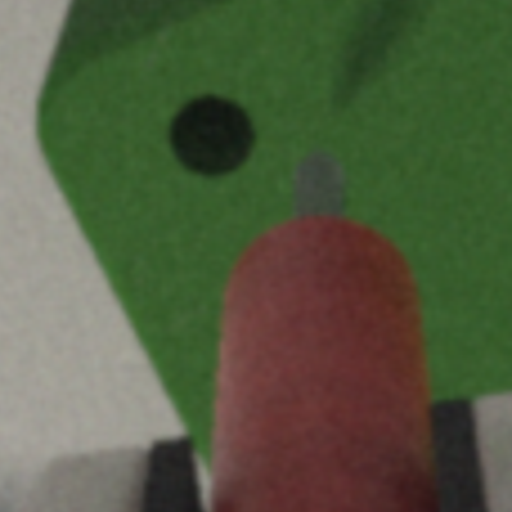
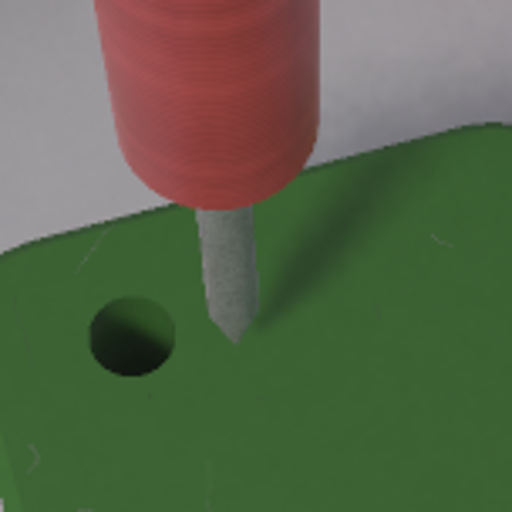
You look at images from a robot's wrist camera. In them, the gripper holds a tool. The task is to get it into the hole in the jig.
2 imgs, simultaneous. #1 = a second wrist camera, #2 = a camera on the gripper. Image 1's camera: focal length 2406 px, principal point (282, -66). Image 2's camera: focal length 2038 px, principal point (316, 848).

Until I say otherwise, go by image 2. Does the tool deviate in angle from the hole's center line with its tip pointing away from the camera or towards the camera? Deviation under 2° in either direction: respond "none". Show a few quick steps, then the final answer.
If it were straight, the tool would be seen about 27° from end-on
It's seen about 27° from end-on
Its tail end leans 27 - 27 = 0°
So: none
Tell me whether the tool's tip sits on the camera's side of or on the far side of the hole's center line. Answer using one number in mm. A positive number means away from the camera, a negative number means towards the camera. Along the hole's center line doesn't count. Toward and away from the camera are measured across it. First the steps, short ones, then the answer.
Image 2: tip at (235, 340), hole at (132, 336)
Image 1: tip at (318, 152), hole at (211, 136)
Let g be the gap along the axis, d the offset away from image 2's camera, and s the offset to the right in image 2
s ≈ 6.1 mm
In image 2 it looks -1.3 mm out along the axis: 0.46 g + 0.89 d - 0.05 s = -1.3
In image 1 it looks 0.3 mm out along the axis: 0.33 g - 0.87 d - 0.37 s = 0.3
Solving: g = 2.0 mm, d = -2.2 mm
So: -2.2
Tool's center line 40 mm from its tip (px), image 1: (324, 459)
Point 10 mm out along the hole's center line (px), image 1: (205, 194)
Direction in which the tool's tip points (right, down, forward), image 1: [0.01, -0.25, 0.97]
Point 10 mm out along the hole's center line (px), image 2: (116, 252)
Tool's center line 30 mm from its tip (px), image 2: (210, 30)
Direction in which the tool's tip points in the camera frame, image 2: [0.00, 0.22, 0.98]
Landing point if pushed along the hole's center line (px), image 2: (237, 356)
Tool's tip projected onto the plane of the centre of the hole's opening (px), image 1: (318, 141)
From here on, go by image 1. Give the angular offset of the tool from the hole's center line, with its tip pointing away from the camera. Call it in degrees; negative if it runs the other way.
0
